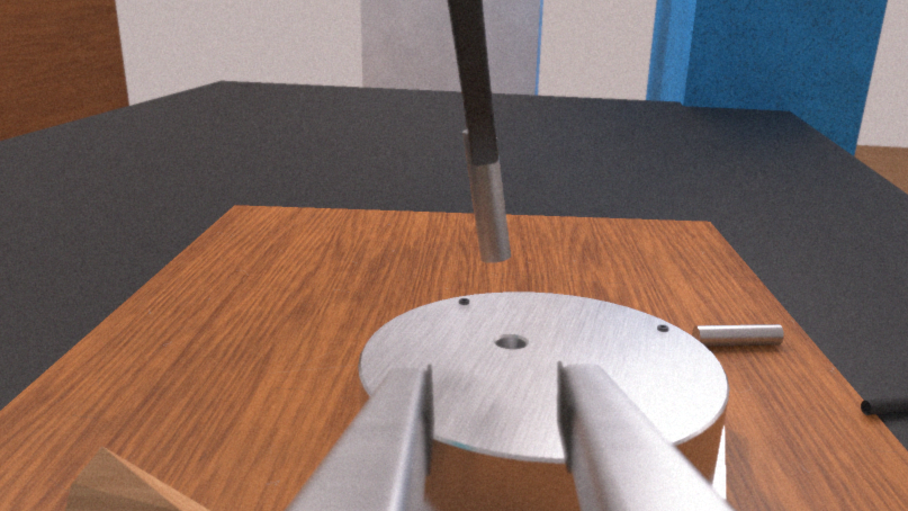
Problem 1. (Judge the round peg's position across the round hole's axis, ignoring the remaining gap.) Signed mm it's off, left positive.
6.8 mm

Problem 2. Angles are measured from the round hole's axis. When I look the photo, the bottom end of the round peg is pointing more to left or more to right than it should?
right
